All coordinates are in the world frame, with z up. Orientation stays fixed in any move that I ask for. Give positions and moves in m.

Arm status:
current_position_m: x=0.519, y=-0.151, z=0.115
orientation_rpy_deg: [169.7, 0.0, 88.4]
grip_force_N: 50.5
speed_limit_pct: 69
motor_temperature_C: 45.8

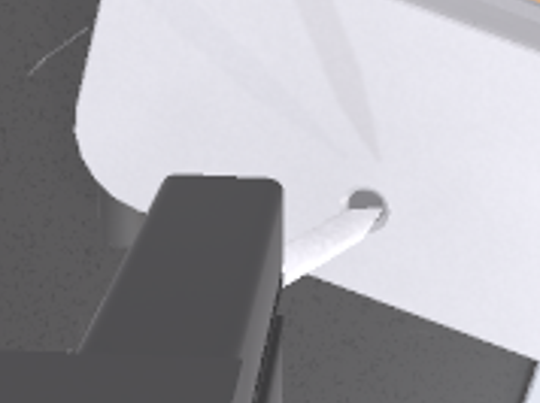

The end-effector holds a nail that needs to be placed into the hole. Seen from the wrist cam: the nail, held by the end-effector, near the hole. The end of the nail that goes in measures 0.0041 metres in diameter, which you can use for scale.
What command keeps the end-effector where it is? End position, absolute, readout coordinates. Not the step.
x=0.519, y=-0.151, z=0.115
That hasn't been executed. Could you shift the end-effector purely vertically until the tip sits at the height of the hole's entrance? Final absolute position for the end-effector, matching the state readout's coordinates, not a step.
x=0.519, y=-0.151, z=0.112
